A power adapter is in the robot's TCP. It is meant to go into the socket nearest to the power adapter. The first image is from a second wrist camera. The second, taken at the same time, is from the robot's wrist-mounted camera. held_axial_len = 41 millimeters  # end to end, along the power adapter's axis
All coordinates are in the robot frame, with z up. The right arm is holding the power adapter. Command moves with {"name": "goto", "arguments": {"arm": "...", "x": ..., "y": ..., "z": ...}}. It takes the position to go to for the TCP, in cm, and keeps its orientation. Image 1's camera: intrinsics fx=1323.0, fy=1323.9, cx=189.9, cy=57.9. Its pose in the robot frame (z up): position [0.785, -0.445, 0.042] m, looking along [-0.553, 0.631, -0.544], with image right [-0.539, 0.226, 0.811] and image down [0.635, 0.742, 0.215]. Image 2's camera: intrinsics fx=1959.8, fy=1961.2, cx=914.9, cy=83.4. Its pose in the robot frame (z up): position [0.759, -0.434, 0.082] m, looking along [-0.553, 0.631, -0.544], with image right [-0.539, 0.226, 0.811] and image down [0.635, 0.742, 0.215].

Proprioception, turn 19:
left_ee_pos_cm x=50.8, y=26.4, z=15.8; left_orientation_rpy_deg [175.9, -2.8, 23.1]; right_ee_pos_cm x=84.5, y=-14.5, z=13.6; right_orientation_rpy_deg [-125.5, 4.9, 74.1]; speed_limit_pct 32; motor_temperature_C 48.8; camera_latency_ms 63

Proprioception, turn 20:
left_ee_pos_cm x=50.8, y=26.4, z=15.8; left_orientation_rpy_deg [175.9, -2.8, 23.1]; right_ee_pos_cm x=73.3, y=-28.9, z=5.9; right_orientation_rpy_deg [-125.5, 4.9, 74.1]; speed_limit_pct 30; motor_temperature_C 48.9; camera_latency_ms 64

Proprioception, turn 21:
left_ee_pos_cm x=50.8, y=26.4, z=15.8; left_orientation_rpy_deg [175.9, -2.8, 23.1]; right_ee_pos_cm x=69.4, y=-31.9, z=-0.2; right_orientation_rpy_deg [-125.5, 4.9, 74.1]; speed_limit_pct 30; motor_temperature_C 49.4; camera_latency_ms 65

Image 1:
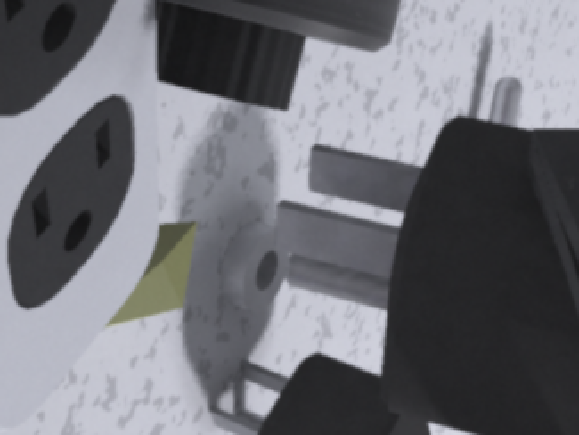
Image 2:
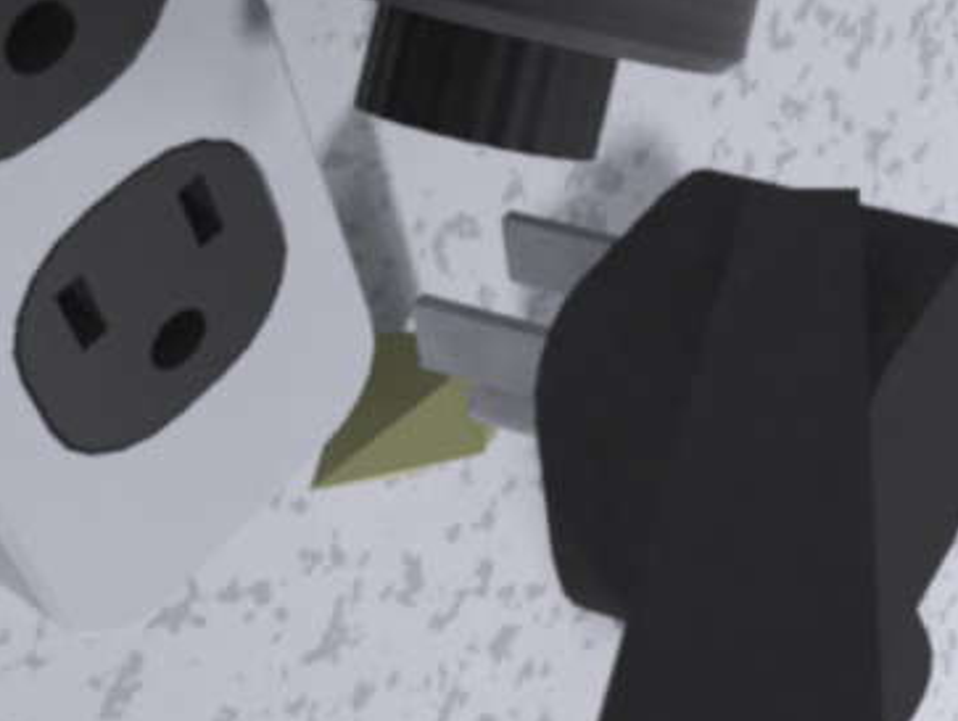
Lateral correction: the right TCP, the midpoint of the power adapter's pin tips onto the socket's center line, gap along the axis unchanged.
{"name": "goto", "arguments": {"arm": "right", "x": 70.5, "y": -31.9, "z": -0.2}}

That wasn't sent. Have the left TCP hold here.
{"name": "goto", "arguments": {"arm": "left", "x": 50.8, "y": 26.4, "z": 15.8}}

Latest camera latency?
65 ms
